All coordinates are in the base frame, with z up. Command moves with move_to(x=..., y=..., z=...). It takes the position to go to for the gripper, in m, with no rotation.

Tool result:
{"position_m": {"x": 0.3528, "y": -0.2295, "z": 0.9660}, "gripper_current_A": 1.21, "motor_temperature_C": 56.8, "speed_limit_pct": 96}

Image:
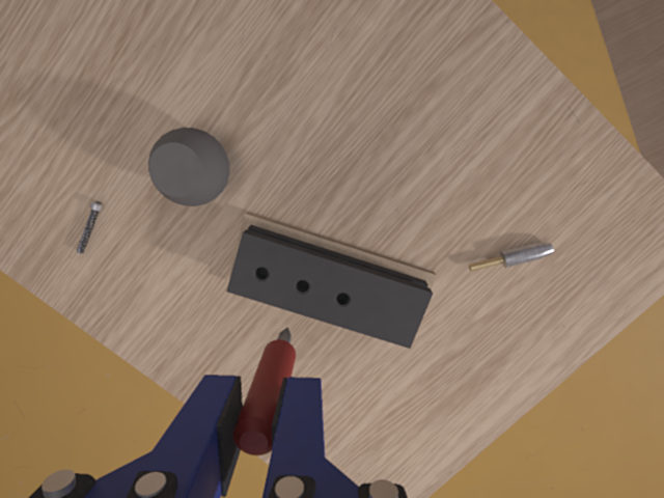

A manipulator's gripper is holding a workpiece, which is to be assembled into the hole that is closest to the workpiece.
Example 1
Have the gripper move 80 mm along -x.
move_to(x=0.2728, y=-0.2295, z=0.9660)
